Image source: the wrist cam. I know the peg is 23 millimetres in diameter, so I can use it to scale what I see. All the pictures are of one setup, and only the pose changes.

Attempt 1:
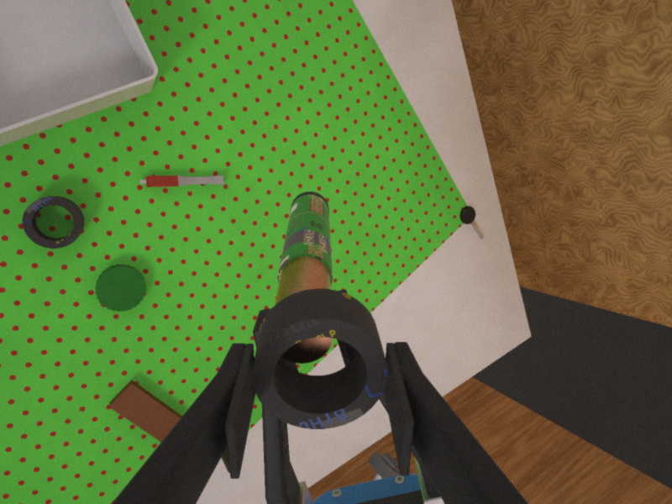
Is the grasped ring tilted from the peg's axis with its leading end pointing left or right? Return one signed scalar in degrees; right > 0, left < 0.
-2.1
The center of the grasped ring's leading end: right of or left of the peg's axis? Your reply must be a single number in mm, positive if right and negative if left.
6.4
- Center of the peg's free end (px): [301, 337]
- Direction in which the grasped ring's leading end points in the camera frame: [-0.07, -0.39, 0.92]

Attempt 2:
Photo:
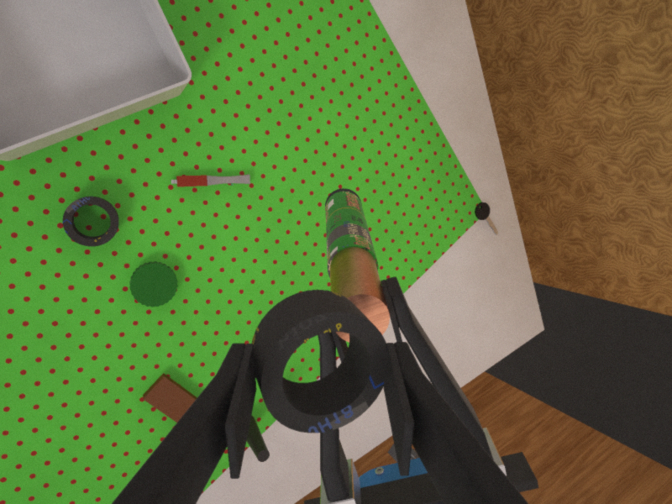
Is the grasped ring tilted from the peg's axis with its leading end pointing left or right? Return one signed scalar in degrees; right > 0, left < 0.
-18.0
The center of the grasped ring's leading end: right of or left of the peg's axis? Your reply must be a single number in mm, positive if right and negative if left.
-19.7
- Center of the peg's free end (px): [360, 319]
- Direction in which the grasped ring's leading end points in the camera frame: [-0.33, -0.28, 0.90]

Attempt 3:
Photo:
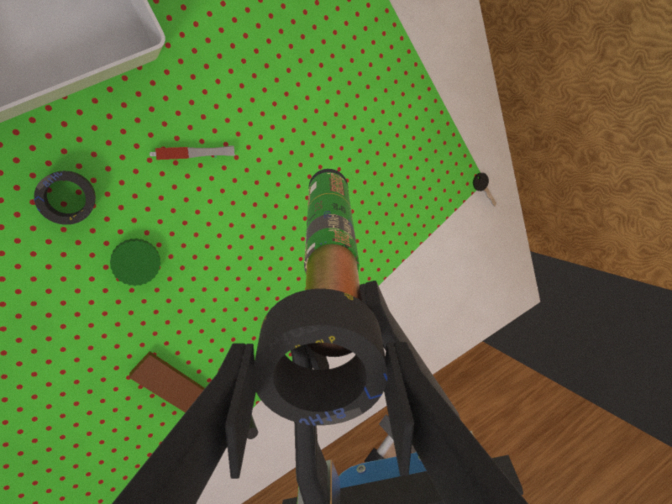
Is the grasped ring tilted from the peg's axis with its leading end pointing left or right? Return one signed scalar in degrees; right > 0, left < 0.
0.4
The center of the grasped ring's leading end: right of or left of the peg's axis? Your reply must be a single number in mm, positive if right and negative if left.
-5.2
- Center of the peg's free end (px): [334, 332]
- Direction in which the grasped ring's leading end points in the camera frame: [-0.02, -0.48, 0.87]

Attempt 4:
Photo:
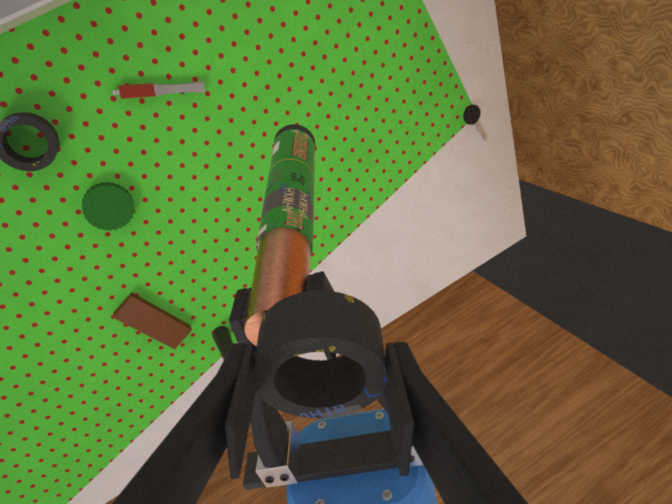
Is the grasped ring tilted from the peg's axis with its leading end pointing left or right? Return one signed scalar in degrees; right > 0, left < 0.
0.0
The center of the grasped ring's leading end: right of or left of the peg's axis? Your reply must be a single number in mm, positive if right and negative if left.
15.8
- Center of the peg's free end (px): [276, 331]
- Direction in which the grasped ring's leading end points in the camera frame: [-0.03, -0.63, 0.78]

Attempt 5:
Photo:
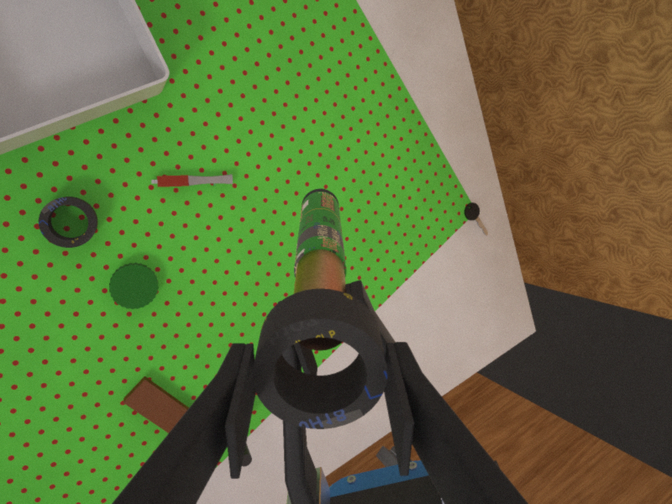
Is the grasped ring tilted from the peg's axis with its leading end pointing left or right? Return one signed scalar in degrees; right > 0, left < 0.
0.0
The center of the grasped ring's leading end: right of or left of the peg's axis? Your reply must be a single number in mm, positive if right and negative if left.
0.0
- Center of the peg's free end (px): [320, 325]
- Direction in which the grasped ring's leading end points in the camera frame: [-0.03, -0.39, 0.92]

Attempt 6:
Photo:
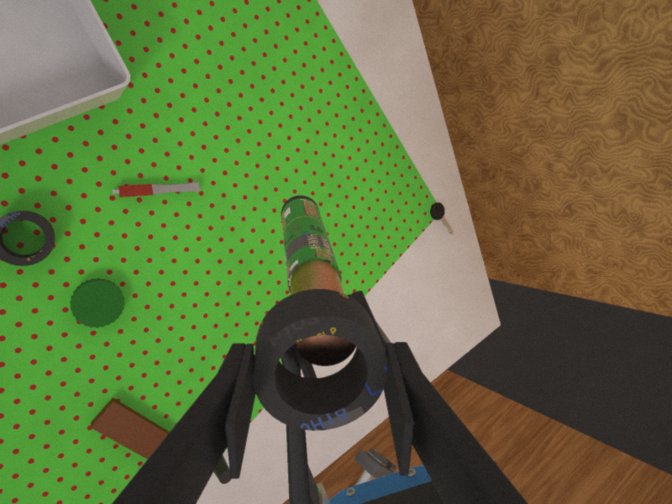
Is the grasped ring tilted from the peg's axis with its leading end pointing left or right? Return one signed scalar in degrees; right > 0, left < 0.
0.4
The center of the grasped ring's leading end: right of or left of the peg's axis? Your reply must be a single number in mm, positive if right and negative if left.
-4.1
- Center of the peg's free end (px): [327, 340]
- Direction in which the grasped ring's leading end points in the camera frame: [-0.12, -0.34, 0.93]

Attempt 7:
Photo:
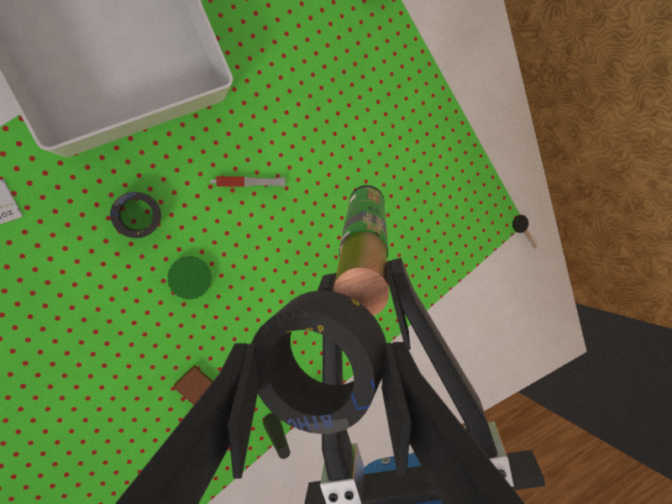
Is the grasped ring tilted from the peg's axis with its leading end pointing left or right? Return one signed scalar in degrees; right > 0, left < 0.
13.9
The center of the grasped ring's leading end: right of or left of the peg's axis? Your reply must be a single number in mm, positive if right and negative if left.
-9.7
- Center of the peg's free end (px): [360, 293]
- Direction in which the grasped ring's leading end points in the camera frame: [0.31, -0.24, 0.92]

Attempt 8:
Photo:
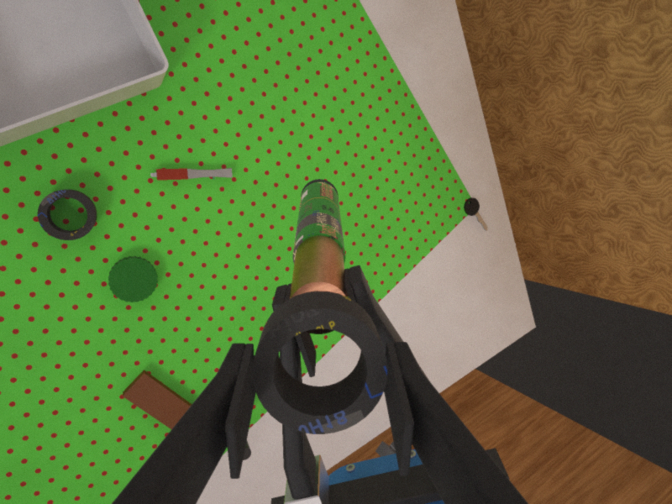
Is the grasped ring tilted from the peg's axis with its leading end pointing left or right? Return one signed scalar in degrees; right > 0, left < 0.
-0.6
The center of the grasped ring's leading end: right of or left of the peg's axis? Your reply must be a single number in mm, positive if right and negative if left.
0.4
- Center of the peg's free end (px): [318, 308]
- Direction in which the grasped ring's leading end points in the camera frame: [-0.04, -0.20, 0.98]
